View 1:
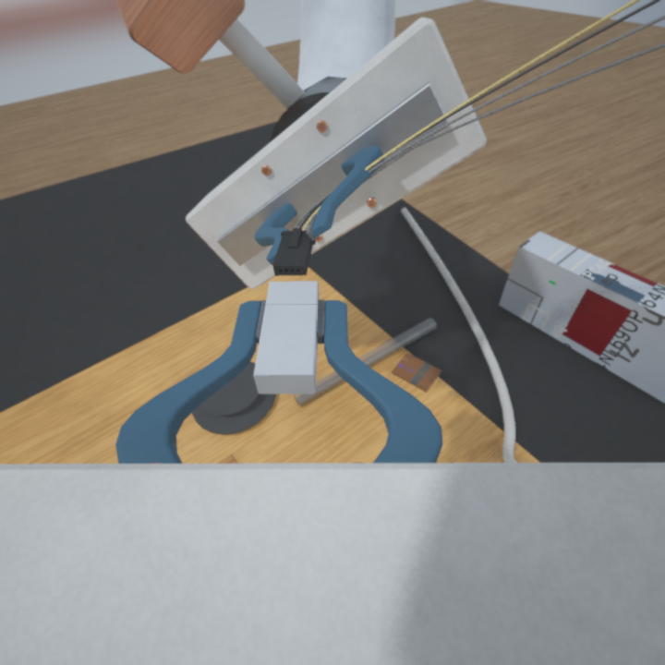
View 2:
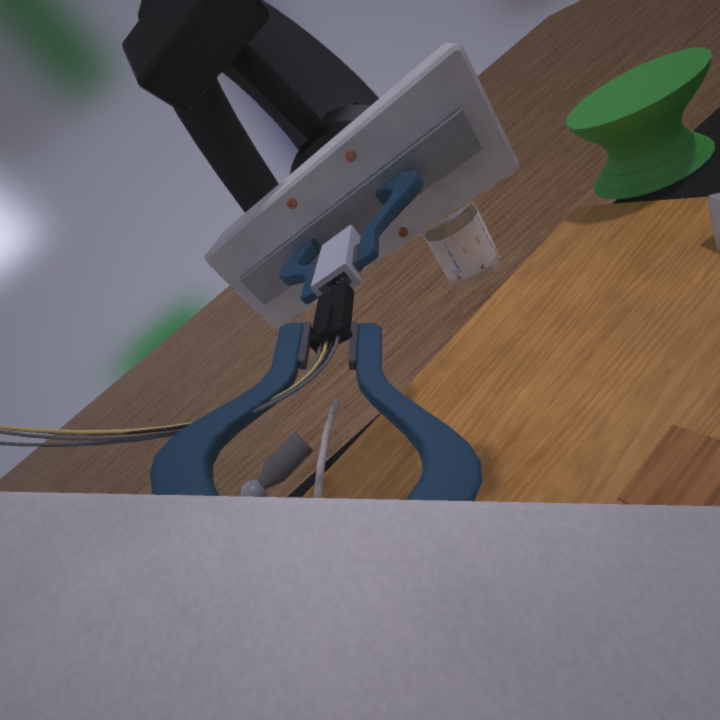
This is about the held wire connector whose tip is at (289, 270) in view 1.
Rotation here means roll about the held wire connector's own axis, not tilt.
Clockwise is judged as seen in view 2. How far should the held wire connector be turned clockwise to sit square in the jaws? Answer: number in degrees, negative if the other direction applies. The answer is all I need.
32
